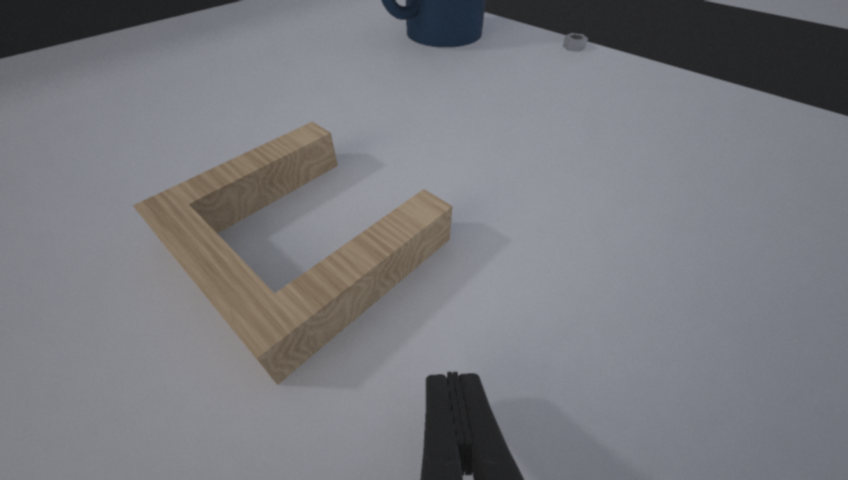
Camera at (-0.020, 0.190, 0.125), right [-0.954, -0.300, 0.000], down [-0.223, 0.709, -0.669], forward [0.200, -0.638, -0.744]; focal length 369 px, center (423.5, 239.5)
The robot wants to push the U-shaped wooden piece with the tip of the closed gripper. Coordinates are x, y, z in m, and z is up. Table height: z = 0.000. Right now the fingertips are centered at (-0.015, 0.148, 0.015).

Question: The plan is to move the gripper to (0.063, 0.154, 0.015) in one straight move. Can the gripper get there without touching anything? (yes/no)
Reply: no

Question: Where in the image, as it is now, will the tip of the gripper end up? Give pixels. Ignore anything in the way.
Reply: (215, 331)

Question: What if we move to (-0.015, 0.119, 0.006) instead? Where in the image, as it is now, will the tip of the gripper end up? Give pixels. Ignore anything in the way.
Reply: (470, 317)

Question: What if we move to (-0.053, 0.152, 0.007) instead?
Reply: (574, 450)

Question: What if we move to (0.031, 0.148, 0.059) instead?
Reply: (270, 253)

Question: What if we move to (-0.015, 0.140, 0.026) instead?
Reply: (461, 343)

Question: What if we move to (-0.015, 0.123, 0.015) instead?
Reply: (470, 314)

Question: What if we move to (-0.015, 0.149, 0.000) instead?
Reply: (448, 405)
